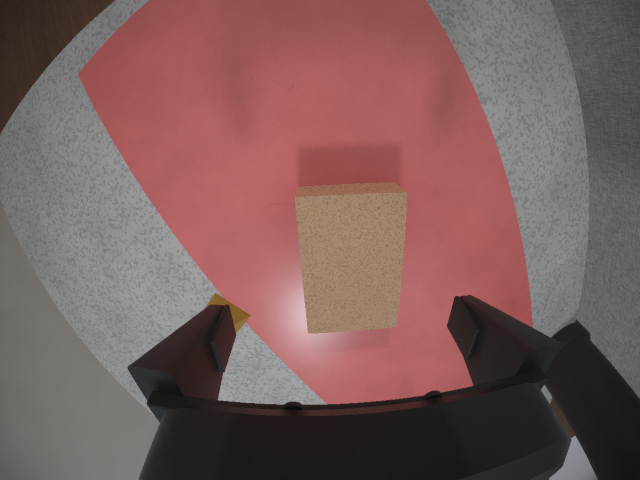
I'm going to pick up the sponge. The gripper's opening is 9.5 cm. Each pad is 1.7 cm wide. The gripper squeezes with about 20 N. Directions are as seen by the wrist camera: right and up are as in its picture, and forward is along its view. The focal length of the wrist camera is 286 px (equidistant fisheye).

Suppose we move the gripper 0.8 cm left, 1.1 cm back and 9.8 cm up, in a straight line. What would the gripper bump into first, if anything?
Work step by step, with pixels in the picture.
Path of the gripper's tip: (345, 319) to (325, 80)
Height above the table: 8.0 cm to 5.2 cm
Nothing is in the way.
Answer: Nothing
